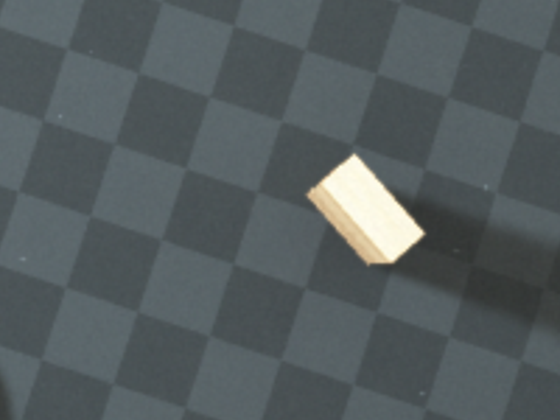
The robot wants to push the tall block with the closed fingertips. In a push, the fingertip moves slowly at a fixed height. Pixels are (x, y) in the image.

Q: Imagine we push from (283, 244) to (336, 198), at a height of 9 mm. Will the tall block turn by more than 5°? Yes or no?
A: Yes
